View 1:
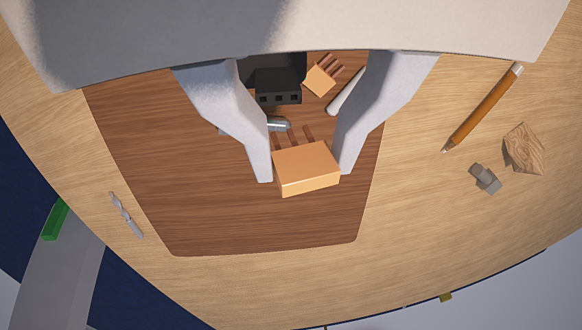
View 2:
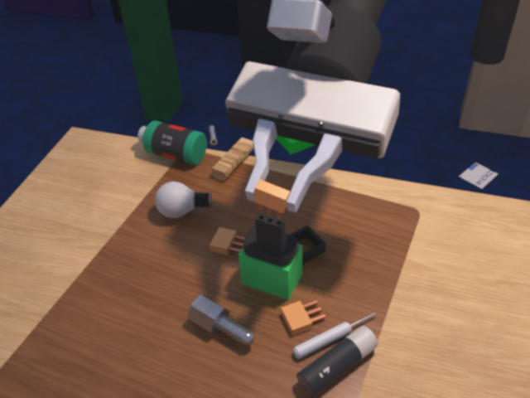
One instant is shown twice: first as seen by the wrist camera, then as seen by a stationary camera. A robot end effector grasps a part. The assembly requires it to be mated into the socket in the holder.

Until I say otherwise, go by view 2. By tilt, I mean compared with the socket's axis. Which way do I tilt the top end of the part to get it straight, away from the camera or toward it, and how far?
Away from the camera, 12 degrees
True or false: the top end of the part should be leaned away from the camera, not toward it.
True
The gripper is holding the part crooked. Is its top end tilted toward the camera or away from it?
toward
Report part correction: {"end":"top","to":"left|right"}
{"end":"top","to":"left"}
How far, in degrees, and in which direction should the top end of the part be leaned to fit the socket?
6° to the left
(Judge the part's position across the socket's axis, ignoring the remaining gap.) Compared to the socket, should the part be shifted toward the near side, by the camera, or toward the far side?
Toward the far side, 8.9 mm.
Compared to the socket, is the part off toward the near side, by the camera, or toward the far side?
Toward the near side, 8.9 mm.
